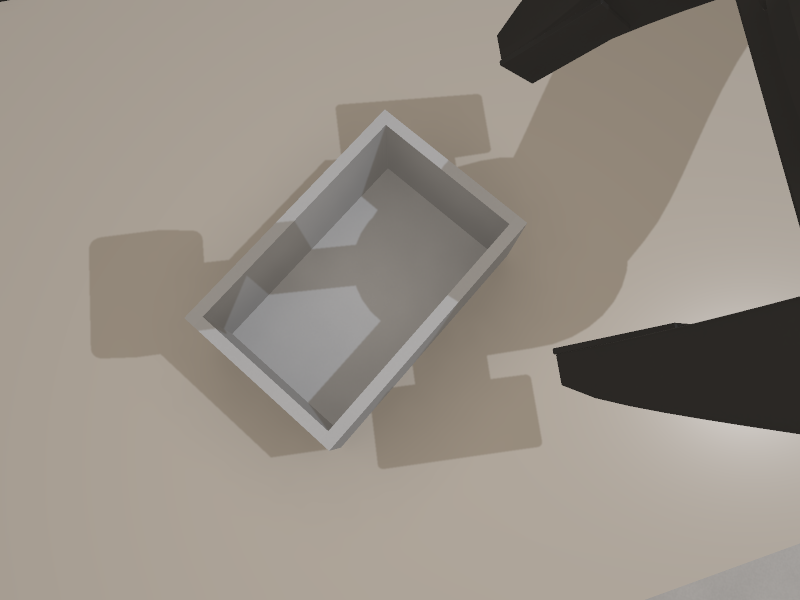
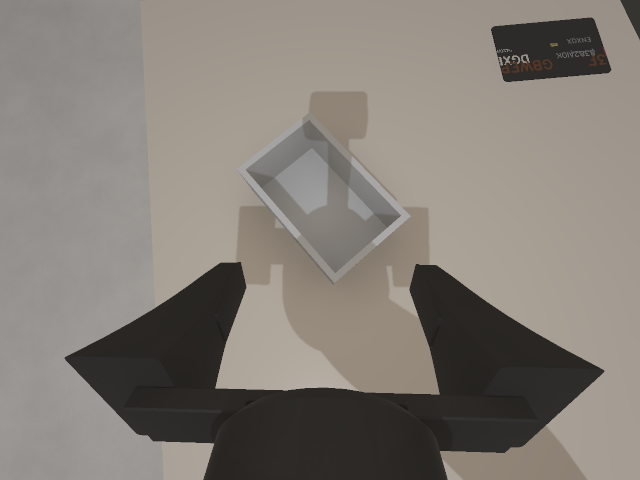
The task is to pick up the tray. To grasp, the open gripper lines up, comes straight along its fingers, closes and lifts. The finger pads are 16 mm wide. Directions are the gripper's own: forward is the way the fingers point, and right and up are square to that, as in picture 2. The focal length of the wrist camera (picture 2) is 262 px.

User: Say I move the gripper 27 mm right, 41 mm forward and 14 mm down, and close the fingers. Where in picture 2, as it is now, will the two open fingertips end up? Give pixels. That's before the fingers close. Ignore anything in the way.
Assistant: [307, 249] and [434, 250]

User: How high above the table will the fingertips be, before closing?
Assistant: 25 mm

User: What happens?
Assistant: A finger hits the tray on the way in.

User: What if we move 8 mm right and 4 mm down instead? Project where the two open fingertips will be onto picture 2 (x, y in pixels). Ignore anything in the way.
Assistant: [260, 280] and [426, 283]

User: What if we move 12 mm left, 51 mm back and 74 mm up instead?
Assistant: [1, 139] and [514, 138]

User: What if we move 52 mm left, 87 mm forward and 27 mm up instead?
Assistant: [197, 160] and [309, 160]

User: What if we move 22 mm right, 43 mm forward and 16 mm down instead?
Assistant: [299, 249] and [424, 250]
